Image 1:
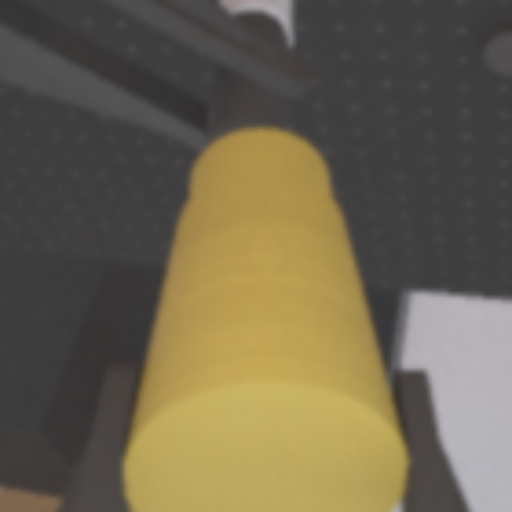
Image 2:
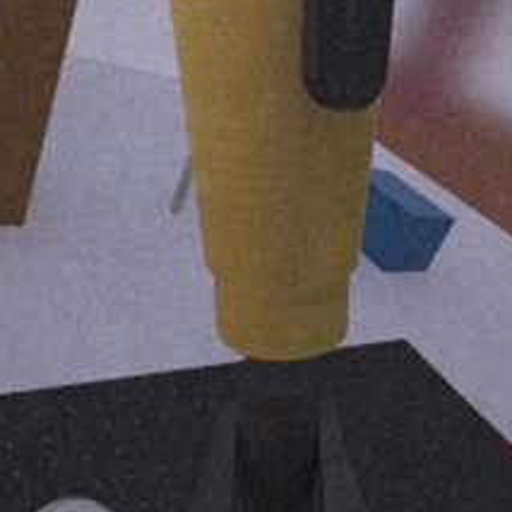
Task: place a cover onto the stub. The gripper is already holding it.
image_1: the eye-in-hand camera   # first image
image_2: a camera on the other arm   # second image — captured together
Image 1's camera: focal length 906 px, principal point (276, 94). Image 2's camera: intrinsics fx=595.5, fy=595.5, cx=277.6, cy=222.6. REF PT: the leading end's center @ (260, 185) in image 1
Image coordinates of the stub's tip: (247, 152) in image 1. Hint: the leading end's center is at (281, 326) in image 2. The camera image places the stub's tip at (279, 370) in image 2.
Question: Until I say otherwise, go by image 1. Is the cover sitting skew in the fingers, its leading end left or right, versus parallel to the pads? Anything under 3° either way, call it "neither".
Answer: neither
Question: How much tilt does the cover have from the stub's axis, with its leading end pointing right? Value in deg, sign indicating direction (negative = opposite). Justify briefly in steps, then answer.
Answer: Leading end at (260, 185)
50 mm back along its center line: (264, 399)
If it were straight, that would be at (252, 401)
The difference has a component of 12.0 px right
At about 7.05 px/mm, that's 12.0 / 7.05 = 1.7 mm
Its back end leans asin(1.7 / 50) = 2° that way, so its leading end points left
Answer: -2
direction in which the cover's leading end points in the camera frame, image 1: [-0.03, -0.52, 0.85]
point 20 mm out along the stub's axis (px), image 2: (281, 279)
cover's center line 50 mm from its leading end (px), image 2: (281, 66)
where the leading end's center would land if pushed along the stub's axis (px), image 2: (280, 361)
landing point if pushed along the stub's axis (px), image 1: (261, 159)
